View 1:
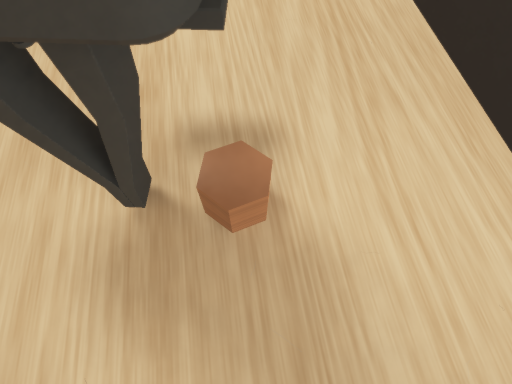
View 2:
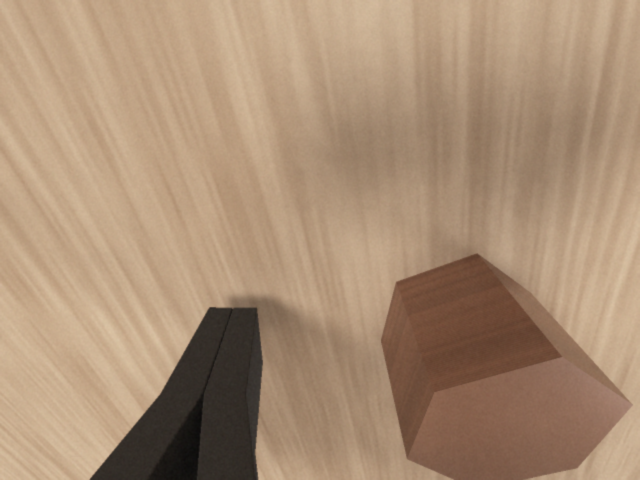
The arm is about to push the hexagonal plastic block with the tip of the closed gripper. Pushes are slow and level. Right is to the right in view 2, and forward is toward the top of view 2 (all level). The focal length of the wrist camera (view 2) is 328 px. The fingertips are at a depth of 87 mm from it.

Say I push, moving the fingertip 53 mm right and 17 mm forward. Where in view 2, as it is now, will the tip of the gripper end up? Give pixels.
[446, 283]

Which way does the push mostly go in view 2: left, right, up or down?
right

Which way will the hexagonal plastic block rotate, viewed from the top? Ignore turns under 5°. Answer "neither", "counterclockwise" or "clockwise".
clockwise

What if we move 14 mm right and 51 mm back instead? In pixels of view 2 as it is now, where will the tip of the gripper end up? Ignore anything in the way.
[296, 445]
